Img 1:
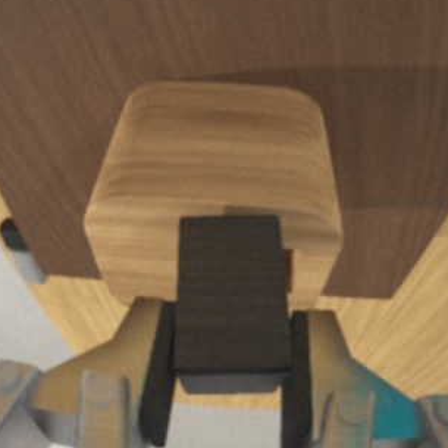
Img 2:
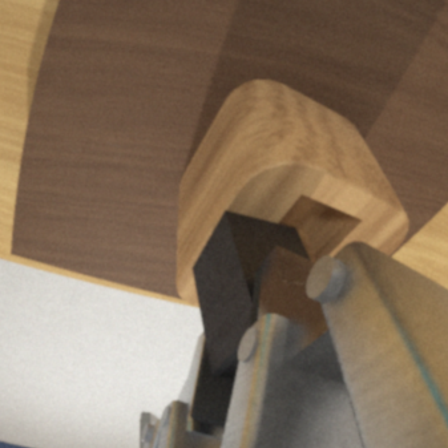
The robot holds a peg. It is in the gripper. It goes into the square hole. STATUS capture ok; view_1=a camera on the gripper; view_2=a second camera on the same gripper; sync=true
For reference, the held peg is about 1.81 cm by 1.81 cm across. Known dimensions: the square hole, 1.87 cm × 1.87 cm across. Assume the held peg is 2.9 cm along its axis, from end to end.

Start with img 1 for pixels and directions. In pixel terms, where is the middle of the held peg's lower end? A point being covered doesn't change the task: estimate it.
(228, 238)
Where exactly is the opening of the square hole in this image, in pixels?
(259, 270)
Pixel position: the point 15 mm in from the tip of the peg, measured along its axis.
(230, 309)
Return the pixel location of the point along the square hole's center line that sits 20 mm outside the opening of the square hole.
(257, 352)
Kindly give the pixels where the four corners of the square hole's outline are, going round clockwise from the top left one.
(220, 243), (307, 250), (292, 293), (217, 288)
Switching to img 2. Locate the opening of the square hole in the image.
(310, 234)
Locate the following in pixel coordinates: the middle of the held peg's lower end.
(242, 245)
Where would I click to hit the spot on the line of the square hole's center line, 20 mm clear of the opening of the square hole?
(330, 303)
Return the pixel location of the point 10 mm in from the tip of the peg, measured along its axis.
(252, 278)
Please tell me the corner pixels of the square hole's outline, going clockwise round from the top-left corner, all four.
(301, 194), (362, 220), (317, 266), (257, 247)
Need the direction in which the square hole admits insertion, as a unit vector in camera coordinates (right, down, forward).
[-0.08, -0.74, 0.67]
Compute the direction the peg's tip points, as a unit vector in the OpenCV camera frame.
[-0.21, -0.70, 0.68]
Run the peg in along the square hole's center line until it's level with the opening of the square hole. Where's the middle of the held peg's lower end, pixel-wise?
(241, 237)
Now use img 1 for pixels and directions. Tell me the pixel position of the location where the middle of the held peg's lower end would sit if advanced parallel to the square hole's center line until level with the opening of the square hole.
(229, 228)
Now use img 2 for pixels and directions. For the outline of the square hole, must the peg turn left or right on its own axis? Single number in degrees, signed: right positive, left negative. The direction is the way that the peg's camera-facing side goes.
2
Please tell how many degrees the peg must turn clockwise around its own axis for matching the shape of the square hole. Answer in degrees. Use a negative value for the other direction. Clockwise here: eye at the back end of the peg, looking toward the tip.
2
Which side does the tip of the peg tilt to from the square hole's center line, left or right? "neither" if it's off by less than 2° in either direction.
left
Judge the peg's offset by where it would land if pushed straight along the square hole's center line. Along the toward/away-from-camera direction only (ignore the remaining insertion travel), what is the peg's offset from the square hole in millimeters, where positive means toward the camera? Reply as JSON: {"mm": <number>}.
{"mm": 4}
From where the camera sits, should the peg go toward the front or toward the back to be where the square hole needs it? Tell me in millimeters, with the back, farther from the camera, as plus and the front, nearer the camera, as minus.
+4 mm
